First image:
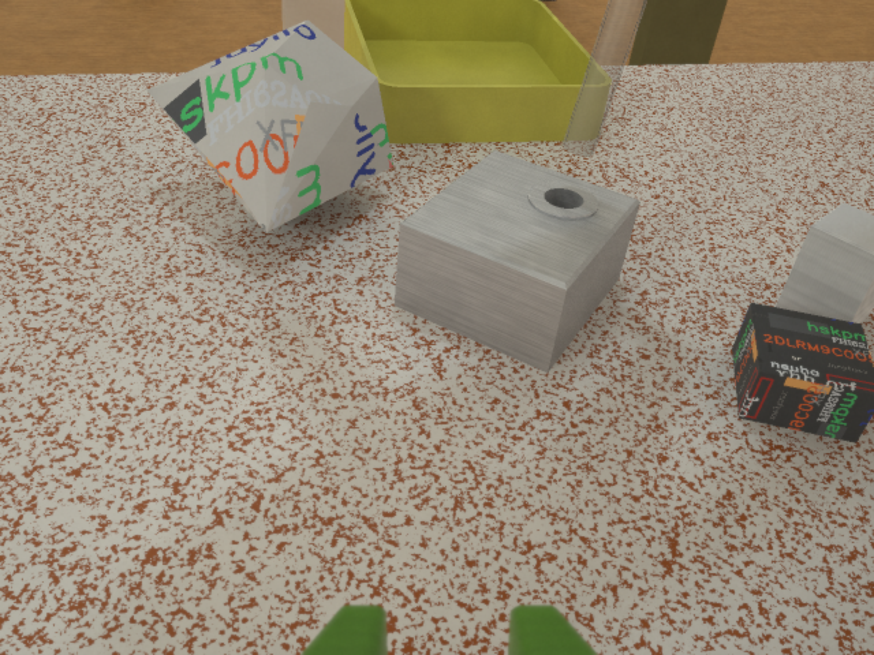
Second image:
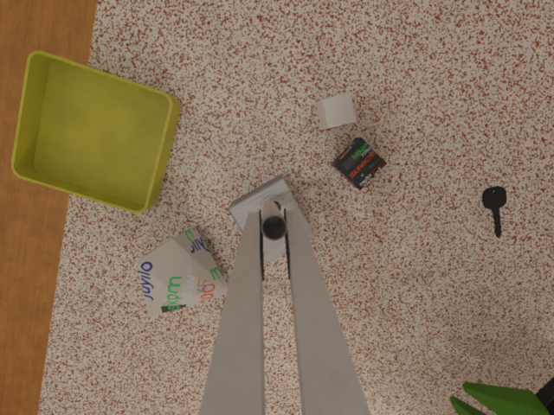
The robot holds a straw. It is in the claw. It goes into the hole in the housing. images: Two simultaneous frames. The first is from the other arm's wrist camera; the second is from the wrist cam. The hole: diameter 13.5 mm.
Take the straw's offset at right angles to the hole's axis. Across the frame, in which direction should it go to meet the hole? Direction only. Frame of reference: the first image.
left
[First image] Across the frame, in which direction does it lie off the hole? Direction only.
right
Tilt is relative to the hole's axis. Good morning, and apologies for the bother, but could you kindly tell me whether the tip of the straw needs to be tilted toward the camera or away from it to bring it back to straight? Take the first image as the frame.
Away
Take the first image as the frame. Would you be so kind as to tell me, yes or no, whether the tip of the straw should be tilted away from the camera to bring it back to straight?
Yes
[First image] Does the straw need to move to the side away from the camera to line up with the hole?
No
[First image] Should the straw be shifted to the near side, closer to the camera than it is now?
Yes
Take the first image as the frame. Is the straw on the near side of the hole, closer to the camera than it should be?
No
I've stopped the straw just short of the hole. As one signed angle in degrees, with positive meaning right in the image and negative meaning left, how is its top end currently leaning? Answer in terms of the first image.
6°
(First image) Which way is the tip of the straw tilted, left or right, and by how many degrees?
Left, 6 degrees
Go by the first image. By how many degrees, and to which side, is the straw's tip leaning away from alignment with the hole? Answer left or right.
6 degrees, left
